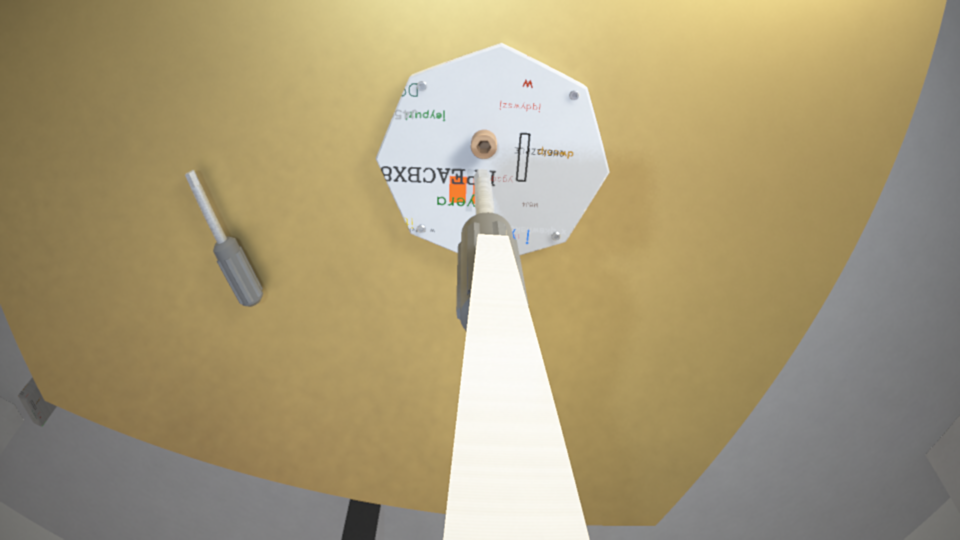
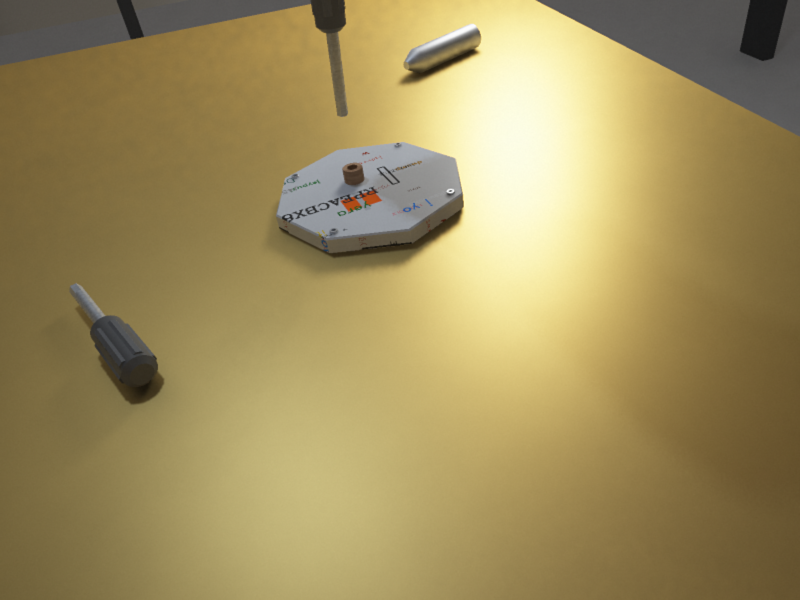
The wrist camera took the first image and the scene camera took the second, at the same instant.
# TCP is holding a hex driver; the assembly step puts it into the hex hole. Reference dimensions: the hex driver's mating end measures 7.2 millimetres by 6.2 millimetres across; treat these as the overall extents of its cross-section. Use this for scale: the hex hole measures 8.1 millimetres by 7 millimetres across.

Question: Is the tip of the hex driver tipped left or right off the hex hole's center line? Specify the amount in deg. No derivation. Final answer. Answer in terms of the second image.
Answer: left, 2.8 degrees
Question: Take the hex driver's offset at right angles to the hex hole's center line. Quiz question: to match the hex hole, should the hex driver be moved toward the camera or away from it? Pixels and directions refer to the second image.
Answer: Away from it
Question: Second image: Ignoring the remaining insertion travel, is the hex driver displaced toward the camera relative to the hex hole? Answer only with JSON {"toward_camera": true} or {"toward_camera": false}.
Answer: {"toward_camera": true}
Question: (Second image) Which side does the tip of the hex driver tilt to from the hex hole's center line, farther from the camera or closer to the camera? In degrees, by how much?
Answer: farther, 1.0 degrees
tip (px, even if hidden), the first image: [482, 175]
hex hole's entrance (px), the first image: [483, 146]
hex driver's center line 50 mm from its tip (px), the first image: [486, 229]
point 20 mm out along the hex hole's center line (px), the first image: [483, 159]
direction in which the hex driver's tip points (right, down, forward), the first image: [-0.03, -0.55, 0.83]
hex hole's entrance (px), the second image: [352, 167]
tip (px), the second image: [342, 115]
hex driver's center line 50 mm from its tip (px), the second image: [331, 32]
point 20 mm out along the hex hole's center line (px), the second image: [347, 139]
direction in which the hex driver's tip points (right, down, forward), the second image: [0.07, 0.77, 0.64]
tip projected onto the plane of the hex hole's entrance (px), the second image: [352, 168]
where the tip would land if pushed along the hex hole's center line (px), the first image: [482, 150]
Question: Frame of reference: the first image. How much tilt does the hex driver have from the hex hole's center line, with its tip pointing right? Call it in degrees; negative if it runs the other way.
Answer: -2.4
